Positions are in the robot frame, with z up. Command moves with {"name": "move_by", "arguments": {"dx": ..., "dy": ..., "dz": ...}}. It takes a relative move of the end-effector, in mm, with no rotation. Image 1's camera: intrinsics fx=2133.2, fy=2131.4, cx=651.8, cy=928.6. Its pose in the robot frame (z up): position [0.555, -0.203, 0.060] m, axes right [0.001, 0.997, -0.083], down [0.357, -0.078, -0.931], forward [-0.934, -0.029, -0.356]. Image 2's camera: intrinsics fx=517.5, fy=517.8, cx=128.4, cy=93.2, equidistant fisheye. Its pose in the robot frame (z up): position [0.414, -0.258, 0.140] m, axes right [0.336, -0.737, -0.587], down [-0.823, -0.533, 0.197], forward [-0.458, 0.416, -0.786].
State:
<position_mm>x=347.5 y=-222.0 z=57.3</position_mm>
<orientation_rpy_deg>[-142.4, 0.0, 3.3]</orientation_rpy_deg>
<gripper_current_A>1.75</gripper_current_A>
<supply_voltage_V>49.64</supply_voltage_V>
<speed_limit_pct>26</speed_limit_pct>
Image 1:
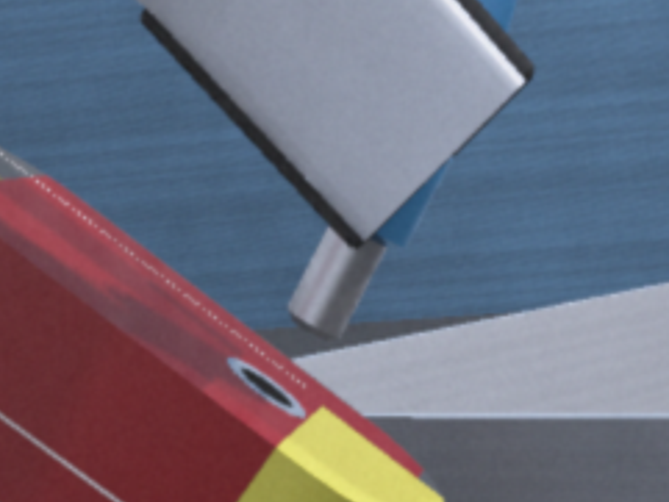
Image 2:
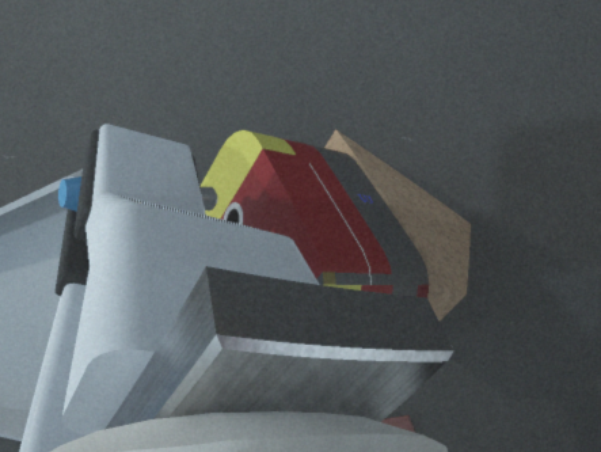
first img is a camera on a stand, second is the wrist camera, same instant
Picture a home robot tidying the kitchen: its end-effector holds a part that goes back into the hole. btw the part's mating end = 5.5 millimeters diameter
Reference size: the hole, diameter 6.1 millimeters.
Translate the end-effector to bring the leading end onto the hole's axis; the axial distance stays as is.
{"name": "move_by", "arguments": {"dx": -5.4, "dy": -0.4, "dz": 0.4}}
